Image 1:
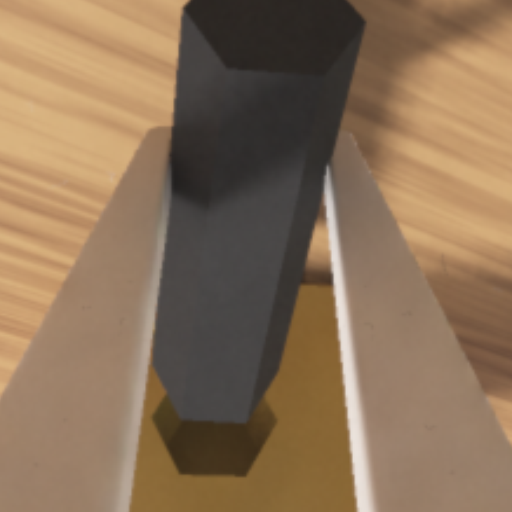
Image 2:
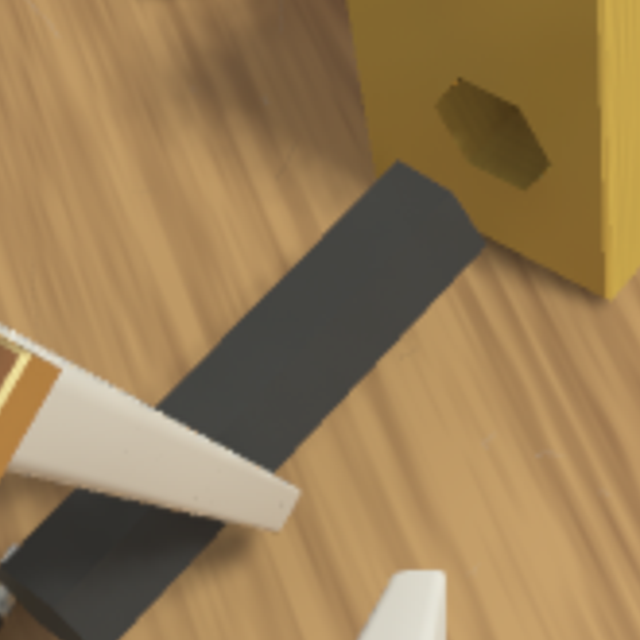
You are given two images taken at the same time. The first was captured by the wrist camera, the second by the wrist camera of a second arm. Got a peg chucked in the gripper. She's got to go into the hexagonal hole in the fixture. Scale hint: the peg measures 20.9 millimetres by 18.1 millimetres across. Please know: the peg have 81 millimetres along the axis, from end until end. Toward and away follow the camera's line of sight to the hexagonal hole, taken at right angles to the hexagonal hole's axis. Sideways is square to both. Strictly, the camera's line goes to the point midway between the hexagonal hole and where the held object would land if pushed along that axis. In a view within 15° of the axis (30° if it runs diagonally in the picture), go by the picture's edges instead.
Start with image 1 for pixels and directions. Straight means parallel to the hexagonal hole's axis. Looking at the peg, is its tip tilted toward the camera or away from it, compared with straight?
toward

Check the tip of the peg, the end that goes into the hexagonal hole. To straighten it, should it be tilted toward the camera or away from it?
Away from it

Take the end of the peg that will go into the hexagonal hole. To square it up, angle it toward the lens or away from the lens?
Away from the lens

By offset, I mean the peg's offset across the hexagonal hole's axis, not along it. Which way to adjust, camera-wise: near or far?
Near.

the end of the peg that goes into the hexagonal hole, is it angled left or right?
left

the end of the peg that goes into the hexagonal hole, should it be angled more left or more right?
right
